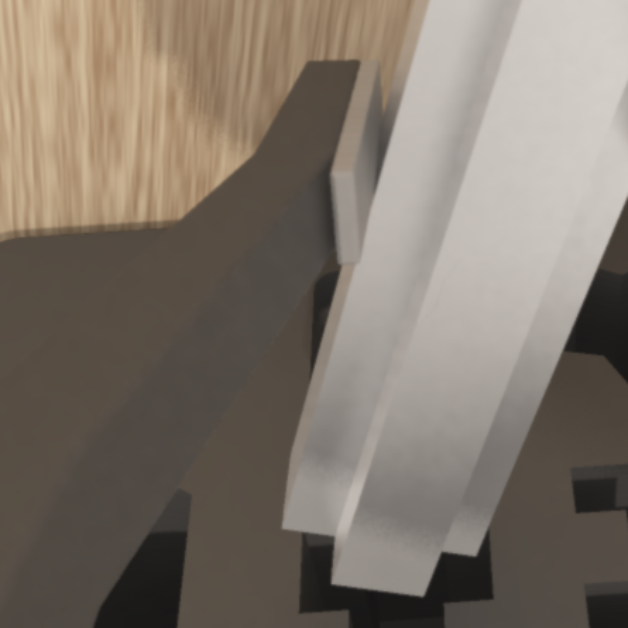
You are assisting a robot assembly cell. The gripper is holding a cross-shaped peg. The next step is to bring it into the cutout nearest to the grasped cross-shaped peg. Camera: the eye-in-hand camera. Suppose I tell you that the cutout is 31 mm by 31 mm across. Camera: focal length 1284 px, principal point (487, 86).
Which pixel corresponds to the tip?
(380, 509)
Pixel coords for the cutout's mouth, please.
(396, 560)
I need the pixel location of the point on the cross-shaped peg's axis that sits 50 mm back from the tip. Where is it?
(461, 272)
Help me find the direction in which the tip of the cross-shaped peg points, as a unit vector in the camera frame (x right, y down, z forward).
[-0.26, 0.80, 0.54]
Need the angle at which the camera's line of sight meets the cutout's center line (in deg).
26°
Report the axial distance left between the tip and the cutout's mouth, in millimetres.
18.3 mm
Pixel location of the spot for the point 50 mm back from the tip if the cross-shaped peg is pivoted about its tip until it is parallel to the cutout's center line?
(346, 317)
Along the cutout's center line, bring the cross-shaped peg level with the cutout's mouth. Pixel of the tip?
(389, 563)
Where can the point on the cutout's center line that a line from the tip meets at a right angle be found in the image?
(387, 506)
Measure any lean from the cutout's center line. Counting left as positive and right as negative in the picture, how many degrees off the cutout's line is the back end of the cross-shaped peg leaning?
-18°
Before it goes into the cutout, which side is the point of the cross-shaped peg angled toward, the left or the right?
It's angled toward the left.
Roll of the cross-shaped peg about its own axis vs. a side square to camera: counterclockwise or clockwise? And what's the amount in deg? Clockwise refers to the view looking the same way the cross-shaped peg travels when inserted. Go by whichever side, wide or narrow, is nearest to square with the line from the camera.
Counterclockwise, 13°
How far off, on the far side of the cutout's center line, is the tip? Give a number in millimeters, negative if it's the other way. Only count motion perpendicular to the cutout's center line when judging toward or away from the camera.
-0.2
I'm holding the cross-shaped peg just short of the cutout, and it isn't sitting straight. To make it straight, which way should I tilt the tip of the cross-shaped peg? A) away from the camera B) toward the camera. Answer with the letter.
A
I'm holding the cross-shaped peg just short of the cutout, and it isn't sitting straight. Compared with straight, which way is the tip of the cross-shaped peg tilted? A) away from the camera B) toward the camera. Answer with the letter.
B
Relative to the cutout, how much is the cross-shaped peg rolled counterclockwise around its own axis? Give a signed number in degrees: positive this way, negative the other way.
-3
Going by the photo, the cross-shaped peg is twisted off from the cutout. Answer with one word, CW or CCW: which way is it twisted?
CW
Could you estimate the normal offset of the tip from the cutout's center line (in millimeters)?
1.1 mm
